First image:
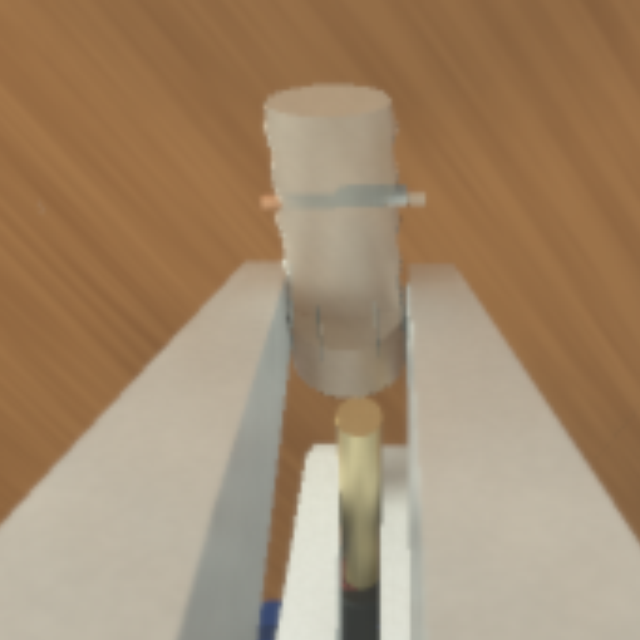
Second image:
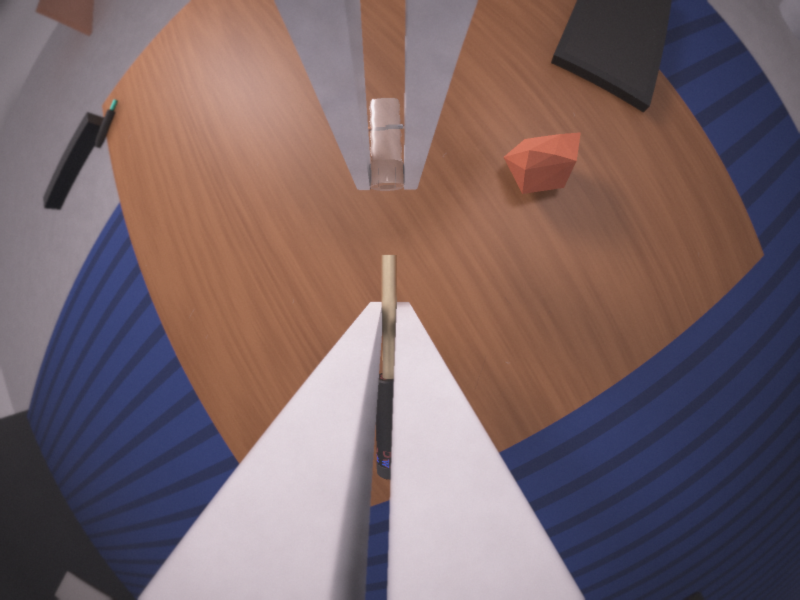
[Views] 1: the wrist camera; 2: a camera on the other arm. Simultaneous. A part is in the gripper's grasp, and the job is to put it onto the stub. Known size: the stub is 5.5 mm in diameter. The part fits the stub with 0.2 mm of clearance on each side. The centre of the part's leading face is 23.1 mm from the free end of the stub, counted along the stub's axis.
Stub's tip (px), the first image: [358, 416]
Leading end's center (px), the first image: [350, 352]
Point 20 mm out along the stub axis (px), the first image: [356, 318]
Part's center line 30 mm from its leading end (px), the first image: [331, 133]
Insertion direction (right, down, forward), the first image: [0.00, 0.61, 0.79]
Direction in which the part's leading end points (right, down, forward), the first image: [0.04, 0.65, 0.76]
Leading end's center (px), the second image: [387, 187]
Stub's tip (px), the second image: [389, 255]
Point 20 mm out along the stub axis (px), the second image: [389, 199]
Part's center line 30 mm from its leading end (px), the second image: [384, 108]
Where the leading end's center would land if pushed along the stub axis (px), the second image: [387, 255]
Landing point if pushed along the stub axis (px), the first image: [354, 463]

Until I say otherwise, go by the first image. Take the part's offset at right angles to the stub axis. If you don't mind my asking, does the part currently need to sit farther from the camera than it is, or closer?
farther

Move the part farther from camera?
Yes

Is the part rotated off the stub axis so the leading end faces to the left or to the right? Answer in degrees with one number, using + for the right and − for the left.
2

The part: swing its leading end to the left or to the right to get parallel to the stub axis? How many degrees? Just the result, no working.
Left, 2°

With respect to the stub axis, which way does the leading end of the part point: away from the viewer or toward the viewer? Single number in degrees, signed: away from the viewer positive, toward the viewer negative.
-3

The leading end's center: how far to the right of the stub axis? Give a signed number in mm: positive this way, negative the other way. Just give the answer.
-0.7
